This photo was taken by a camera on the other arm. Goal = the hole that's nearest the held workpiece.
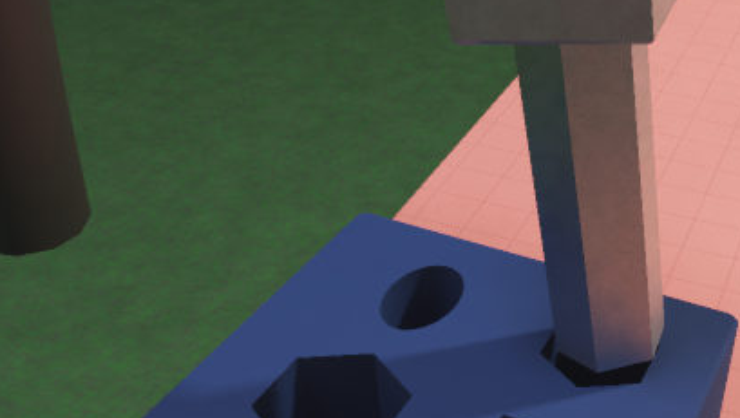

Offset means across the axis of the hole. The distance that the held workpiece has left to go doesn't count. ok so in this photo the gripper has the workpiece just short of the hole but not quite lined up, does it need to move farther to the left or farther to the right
farther to the left

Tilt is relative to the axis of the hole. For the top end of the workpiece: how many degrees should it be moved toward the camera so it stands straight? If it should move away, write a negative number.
+3°

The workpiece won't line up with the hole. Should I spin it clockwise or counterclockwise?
Spin it 7° clockwise.

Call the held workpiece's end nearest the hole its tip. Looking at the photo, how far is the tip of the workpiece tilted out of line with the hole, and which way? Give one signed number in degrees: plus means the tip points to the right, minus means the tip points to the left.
9°

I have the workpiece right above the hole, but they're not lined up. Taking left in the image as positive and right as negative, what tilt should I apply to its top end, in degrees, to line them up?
-9°

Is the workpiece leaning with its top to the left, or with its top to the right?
Top to the left
